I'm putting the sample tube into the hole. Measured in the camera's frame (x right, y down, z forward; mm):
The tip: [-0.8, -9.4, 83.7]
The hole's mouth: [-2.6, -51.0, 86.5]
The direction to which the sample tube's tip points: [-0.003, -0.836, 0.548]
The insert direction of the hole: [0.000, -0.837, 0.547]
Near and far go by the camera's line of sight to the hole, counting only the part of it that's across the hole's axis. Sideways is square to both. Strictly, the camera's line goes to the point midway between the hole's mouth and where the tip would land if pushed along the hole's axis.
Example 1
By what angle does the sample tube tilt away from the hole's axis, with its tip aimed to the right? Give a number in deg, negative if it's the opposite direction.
-0.2
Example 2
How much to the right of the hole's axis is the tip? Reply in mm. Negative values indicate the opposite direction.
2.4
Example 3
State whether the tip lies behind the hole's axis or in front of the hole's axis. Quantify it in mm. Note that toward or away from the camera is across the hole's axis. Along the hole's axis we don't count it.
Behind, 20.3 mm
